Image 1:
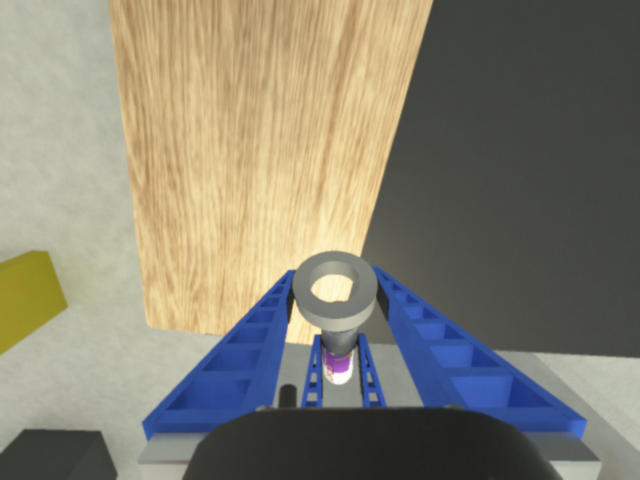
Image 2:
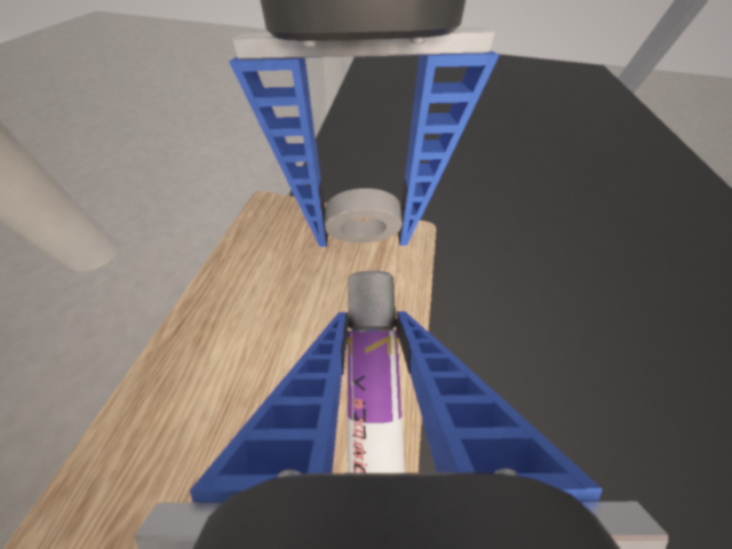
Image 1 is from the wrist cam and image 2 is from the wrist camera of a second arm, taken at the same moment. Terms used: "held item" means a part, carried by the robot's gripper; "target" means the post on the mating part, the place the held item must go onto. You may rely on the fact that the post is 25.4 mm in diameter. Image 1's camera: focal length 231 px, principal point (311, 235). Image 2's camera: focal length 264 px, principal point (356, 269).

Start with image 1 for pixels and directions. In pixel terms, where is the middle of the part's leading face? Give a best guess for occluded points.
(334, 293)
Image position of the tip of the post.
(339, 316)
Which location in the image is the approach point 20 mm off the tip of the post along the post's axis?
(340, 300)
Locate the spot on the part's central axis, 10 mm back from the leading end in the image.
(334, 282)
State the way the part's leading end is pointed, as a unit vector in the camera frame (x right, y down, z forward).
[0.08, 0.76, 0.65]
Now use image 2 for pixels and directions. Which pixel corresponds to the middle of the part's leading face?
(363, 228)
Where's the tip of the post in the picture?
(370, 275)
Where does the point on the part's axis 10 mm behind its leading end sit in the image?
(362, 213)
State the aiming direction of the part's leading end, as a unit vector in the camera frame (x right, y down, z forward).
[0.03, 0.96, -0.29]
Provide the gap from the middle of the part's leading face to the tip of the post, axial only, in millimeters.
27.3 mm
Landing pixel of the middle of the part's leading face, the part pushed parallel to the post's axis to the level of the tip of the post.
(364, 275)
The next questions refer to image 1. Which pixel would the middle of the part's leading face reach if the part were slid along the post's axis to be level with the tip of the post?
(334, 317)
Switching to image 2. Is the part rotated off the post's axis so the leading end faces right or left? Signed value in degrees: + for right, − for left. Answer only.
1.0
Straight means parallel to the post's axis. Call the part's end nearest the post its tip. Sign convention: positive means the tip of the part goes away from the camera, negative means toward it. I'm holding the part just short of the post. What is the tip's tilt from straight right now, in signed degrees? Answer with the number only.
-3.1
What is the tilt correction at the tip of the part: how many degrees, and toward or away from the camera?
3.1° away from the camera
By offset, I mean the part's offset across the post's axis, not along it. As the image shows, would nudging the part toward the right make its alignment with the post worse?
No
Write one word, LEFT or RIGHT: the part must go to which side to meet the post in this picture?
RIGHT
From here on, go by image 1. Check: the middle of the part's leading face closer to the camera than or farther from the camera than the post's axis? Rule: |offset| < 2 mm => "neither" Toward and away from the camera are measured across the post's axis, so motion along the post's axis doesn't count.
neither
